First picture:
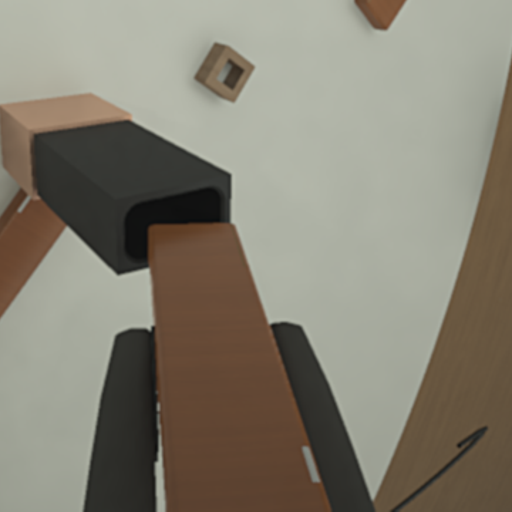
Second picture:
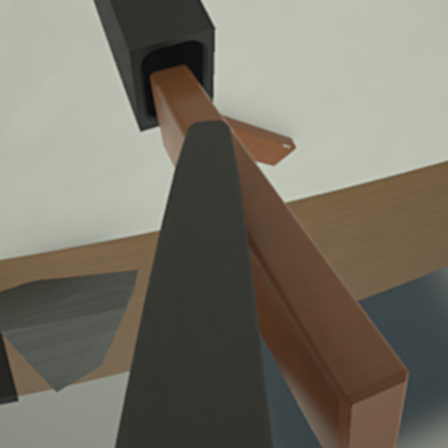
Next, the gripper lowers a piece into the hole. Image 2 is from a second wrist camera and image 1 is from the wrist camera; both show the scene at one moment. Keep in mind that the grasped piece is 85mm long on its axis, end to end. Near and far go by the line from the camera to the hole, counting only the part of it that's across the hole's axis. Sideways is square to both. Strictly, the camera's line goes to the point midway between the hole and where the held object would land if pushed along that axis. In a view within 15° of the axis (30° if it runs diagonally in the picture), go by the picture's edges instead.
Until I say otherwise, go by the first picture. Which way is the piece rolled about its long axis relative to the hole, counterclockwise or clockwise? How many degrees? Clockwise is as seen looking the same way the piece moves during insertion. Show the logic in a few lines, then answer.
Across its tip, its midline runs from (152, 240) to (230, 238)
Matched to the hole, that would run from (152, 240) to (230, 237)
So it's rolled about 1° clockwise
=> 1 degree clockwise

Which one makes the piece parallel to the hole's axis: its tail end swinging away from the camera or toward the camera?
away

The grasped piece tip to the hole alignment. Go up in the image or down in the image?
up

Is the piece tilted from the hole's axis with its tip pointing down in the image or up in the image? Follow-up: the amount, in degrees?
18 degrees up

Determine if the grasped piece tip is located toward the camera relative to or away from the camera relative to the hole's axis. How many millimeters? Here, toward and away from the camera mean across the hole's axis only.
2.1 mm away

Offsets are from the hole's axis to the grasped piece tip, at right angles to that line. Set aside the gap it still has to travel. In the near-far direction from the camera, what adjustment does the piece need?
Move it nearer the camera.
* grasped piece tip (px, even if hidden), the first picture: (191, 239)
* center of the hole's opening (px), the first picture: (176, 224)
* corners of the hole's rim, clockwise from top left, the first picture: (125, 207), (223, 185), (222, 239), (127, 264)
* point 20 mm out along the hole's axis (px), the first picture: (226, 259)
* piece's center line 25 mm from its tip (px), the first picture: (203, 298)
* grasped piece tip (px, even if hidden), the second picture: (174, 106)
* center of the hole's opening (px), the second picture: (175, 83)
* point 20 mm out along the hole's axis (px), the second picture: (206, 157)
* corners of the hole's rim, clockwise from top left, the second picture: (141, 55), (204, 38), (204, 107), (148, 123)
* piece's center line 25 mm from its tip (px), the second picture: (209, 166)
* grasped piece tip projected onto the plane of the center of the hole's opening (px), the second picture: (167, 89)
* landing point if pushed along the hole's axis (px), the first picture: (180, 231)
